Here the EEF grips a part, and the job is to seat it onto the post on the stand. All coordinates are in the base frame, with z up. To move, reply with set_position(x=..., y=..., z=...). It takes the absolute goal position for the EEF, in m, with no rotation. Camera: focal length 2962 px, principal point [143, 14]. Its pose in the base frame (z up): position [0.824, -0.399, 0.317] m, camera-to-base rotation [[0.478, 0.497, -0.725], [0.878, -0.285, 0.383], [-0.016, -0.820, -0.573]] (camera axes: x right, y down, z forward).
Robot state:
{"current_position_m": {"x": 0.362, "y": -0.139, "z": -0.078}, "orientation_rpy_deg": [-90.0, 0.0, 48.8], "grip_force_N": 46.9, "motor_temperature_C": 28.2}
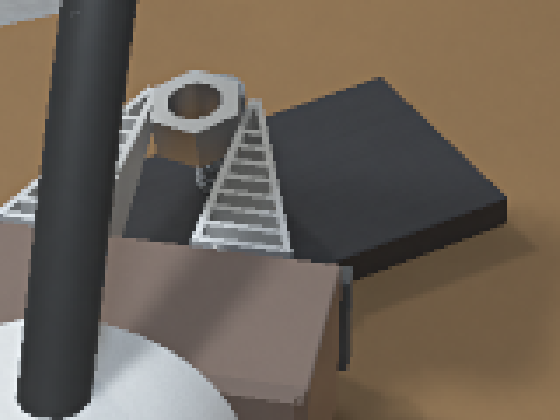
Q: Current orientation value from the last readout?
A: [-90.0, 0.0, 48.8]

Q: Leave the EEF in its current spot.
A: set_position(x=0.362, y=-0.139, z=-0.078)
